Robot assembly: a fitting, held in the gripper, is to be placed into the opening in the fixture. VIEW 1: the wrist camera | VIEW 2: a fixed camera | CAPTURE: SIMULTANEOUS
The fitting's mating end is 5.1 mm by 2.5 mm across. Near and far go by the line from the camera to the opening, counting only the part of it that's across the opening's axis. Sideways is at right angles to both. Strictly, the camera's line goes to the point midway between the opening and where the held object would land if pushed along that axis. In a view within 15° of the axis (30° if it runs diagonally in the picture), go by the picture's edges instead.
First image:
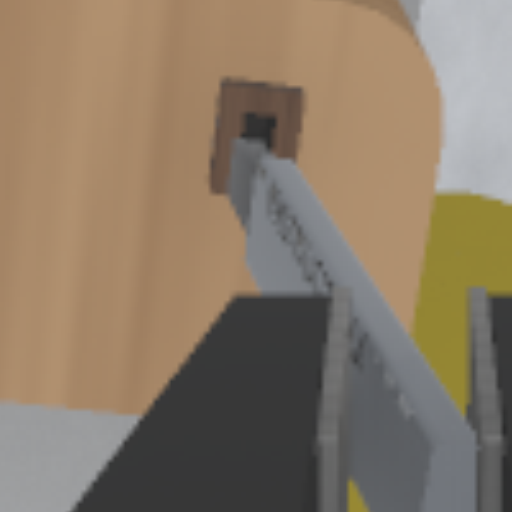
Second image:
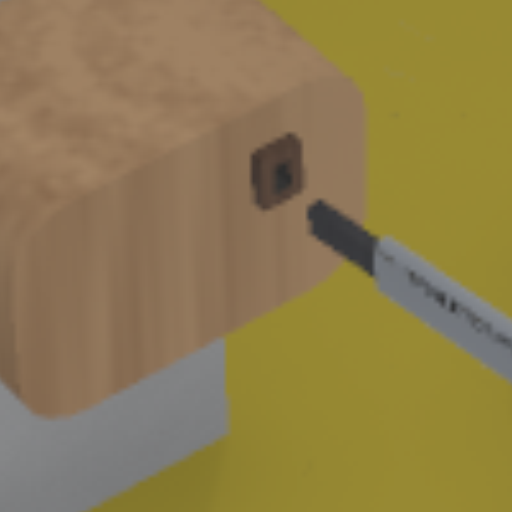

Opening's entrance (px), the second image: (282, 176)

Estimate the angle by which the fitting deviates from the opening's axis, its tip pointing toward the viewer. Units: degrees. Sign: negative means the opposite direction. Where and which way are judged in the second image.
2
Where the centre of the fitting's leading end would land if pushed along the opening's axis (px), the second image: (274, 179)
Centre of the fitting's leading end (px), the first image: (244, 167)
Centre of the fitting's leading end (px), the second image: (314, 215)

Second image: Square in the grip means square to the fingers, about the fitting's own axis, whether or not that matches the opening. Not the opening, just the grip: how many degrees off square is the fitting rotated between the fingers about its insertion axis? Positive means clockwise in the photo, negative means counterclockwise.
9°

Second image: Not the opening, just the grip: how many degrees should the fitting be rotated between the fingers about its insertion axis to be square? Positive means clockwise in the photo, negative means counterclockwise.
-9°
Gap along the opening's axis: 9.8 mm

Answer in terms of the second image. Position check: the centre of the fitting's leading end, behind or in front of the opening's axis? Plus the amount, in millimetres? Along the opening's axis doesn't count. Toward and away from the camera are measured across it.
In front, 0.9 mm

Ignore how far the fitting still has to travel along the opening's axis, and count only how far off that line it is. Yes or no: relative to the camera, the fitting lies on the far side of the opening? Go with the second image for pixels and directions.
No
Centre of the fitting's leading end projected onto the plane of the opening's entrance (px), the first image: (241, 139)
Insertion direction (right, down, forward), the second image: [-0.57, -0.48, 0.67]
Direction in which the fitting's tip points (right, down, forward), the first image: [-0.22, -0.36, 0.91]

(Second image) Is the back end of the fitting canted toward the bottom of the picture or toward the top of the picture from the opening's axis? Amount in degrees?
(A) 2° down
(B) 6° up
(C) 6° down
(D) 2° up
B

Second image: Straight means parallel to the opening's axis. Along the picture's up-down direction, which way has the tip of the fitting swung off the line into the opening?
Downward
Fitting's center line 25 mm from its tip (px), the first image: (291, 251)
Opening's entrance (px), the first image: (256, 144)
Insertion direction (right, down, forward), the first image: [-0.10, -0.37, 0.92]
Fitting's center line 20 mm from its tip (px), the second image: (410, 281)
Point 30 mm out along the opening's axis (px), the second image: (406, 289)
